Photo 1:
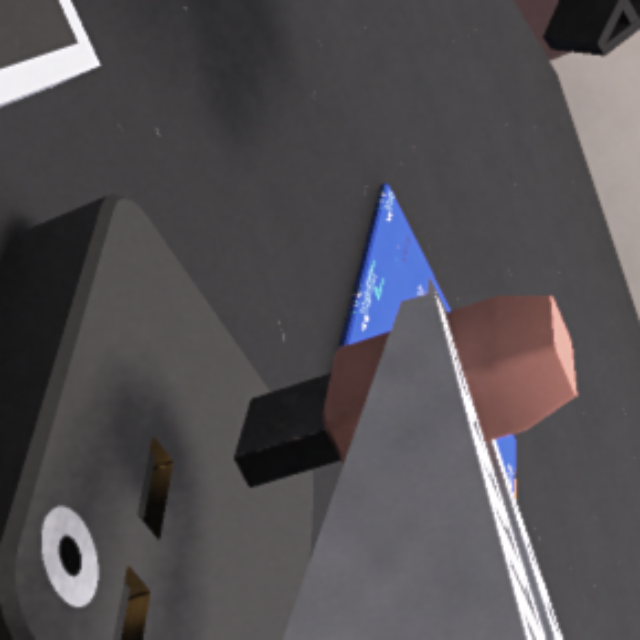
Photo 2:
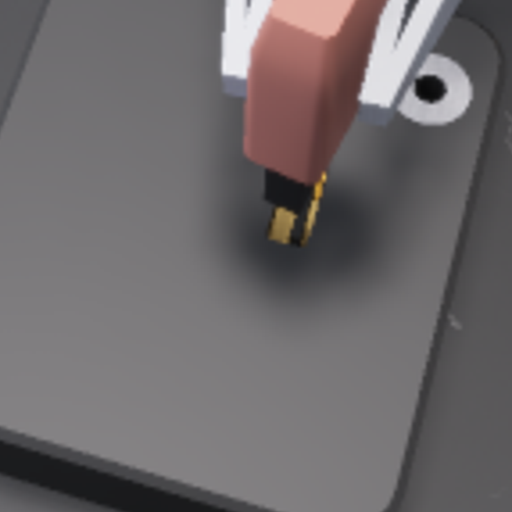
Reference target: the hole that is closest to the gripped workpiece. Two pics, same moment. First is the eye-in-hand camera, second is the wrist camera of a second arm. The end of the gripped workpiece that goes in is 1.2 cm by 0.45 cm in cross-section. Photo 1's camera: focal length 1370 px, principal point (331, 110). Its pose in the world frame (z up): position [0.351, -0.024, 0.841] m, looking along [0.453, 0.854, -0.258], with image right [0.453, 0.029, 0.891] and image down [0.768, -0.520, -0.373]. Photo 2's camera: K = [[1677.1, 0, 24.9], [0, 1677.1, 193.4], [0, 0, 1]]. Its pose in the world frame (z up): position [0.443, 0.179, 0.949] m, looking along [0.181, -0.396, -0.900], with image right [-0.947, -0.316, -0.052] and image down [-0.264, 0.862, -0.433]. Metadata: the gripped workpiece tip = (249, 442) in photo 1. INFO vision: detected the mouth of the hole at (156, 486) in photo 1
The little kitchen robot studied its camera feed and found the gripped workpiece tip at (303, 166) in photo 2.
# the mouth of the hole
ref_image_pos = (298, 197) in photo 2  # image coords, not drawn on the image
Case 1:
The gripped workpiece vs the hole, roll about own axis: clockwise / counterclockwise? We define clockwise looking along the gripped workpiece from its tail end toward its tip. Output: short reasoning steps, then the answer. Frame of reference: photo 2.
Across its tip, its midline runs from (285, 158) to (321, 174)
Matched to the hole, that would run from (284, 161) to (322, 171)
So it's rolled about 11° clockwise
=> Clockwise
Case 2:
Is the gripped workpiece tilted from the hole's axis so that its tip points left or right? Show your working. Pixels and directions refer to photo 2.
Tip at (303, 166)
30 mm back along its center line: (320, 25)
If it were straight, that would be at (333, 28)
The difference has a component of 13.4 px left
At about 10.36 px/mm, that's 13.4 / 10.36 = 1.3 mm
Its tail end leans asin(1.3 / 30) = 2° that way, so its tip points right
=> Right
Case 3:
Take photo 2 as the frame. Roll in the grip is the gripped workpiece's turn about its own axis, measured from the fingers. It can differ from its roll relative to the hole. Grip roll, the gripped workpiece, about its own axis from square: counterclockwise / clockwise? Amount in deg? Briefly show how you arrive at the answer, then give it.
Across its tip, its midline runs from (285, 158) to (321, 174)
Square in the fingers, that would run from (284, 161) to (322, 171)
So it's rolled about 11° clockwise
=> Clockwise, 11 deg
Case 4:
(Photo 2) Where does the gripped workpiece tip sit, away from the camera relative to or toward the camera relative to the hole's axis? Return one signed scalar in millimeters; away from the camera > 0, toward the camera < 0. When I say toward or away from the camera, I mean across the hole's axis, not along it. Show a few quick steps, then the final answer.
Photo 2: tip at (303, 166), hole at (298, 197)
Photo 1: tip at (249, 442), hole at (156, 486)
Let g be the gap along the axis, d the offset away from photo 2's camera, and s the offset to the right in photo 2
s ≈ -0.2 mm
In photo 2 it looks 3.6 mm out along the axis: 0.44 g + 0.9 d = 3.6
In photo 1 it looks 11.6 mm out along the axis: 0.89 g - 0.33 d - 0.32 s = 11.6
Solving: g = 12.2 mm, d = -2.0 mm
=> -2.0
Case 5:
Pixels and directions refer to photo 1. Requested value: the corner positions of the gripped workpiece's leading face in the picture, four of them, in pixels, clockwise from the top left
(249, 397), (265, 427), (248, 490), (231, 458)
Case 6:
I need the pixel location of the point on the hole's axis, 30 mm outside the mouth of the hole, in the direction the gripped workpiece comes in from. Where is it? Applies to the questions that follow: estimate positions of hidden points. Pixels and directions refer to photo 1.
(388, 405)
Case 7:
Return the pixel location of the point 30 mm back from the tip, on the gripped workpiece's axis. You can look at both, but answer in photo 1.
(492, 366)
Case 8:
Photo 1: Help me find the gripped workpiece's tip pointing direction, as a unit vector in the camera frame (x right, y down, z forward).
[-0.91, 0.34, 0.24]
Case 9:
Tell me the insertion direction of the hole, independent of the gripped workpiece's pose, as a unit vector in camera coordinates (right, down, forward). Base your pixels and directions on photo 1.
[-0.89, 0.37, 0.26]
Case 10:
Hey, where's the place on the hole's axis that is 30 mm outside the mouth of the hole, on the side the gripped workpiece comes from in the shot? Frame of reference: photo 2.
(325, 74)
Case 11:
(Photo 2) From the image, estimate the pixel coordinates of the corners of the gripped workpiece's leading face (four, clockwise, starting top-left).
(307, 117), (344, 132), (298, 216), (262, 200)
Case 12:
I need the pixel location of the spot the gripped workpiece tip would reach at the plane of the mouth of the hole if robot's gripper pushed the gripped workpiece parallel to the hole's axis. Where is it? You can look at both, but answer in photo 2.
(293, 211)
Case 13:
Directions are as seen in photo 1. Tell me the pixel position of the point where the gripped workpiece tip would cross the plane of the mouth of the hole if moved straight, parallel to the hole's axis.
(158, 474)
